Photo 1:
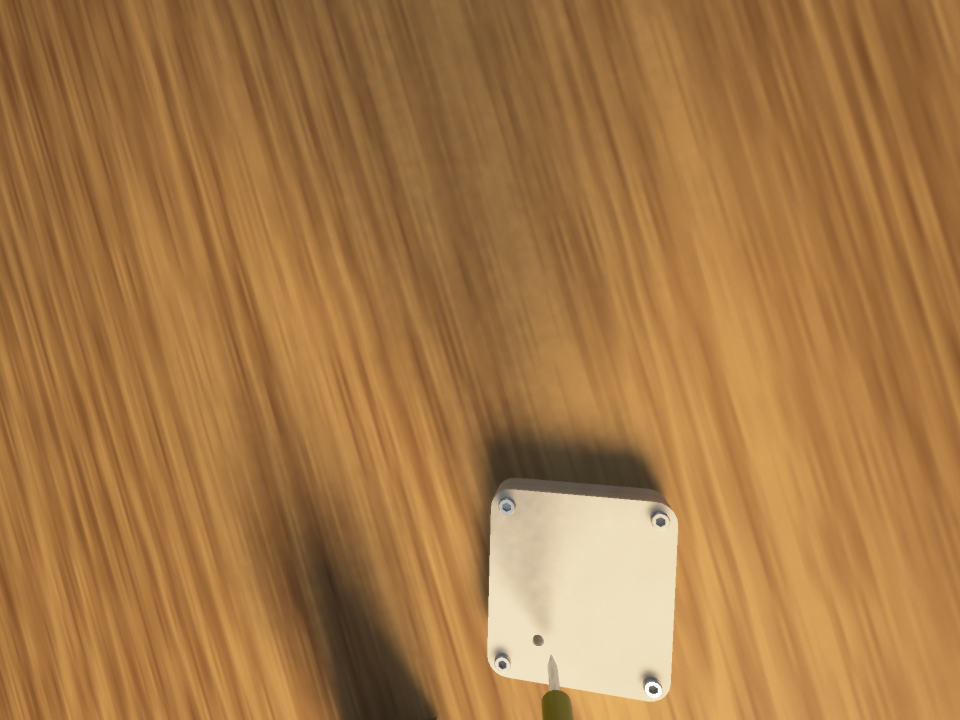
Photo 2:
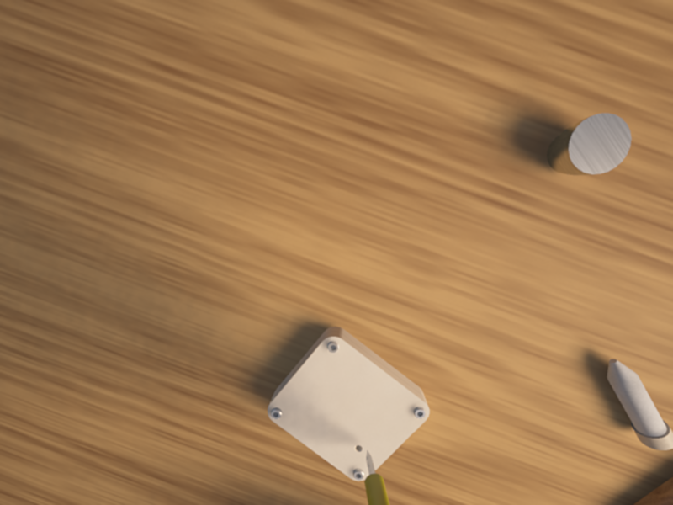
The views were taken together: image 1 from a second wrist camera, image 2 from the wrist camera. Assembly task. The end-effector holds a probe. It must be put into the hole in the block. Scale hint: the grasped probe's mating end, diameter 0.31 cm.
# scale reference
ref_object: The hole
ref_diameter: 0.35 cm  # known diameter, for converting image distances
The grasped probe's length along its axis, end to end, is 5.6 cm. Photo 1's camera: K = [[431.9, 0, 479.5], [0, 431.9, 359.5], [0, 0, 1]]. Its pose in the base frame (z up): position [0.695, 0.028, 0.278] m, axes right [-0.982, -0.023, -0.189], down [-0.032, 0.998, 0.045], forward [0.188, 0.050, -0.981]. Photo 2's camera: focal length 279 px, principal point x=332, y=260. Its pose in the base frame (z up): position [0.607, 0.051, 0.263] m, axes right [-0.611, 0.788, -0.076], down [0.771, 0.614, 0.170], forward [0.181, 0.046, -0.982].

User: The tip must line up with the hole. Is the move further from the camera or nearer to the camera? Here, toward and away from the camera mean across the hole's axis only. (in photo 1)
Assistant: Nearer
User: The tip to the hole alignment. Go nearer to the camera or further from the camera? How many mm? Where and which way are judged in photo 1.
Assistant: Nearer, 2 mm
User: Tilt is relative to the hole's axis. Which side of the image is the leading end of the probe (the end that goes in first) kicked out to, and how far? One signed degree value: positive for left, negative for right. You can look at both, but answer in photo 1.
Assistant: 7°
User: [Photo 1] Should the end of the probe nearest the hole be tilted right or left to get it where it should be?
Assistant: right
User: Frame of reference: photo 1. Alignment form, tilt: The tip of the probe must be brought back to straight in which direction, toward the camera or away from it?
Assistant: The tip must be brought back 3° away from the camera.
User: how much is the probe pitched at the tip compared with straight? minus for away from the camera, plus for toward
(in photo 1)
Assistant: +3°
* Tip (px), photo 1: x=551, y=655
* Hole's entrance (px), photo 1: x=537, y=640
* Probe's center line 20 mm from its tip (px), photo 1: x=557, y=712
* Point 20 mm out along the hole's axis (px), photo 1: x=533, y=687
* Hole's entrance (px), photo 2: x=358, y=448
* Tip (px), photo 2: x=367, y=450
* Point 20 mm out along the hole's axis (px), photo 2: x=359, y=486
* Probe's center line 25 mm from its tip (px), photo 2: x=377, y=498
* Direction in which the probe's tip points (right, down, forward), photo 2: [-0.05, -0.12, 0.99]
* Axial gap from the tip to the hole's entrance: 3 mm
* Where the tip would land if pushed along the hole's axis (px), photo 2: x=367, y=445
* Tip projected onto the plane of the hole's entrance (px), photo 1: x=551, y=648
